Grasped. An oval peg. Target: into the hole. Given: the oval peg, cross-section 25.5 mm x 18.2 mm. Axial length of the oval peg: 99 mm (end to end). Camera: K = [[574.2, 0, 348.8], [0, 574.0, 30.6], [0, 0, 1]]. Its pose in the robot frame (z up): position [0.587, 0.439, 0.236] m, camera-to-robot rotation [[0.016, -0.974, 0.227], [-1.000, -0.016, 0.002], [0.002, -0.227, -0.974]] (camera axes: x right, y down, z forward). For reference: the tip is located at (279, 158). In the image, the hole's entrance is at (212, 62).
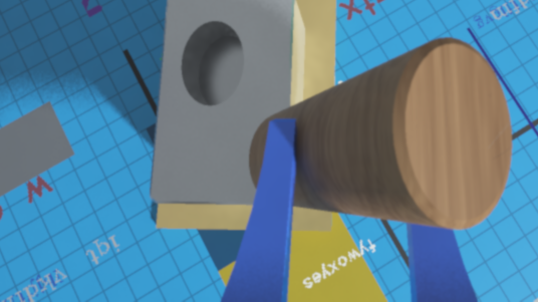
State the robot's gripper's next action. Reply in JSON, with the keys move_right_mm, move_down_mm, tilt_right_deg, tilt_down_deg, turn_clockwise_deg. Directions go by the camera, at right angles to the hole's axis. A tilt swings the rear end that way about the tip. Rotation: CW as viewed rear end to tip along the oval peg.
{"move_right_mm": -21.9, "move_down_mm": -28.8, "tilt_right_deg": -20, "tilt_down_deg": 2, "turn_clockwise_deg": 1}
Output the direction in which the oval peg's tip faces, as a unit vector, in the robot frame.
[-0.03, 0.35, -0.94]
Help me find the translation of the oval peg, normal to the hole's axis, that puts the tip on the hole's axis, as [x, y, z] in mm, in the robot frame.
[28.4, 22.4, 0.0]
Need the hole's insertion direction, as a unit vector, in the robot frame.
[0.00, 0.00, -1.00]
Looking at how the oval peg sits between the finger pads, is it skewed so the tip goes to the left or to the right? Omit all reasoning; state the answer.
Left
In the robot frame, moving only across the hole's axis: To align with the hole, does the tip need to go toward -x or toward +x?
+x
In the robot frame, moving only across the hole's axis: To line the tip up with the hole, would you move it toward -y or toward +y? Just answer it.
+y
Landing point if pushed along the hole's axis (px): (281, 158)
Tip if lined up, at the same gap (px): (208, 59)
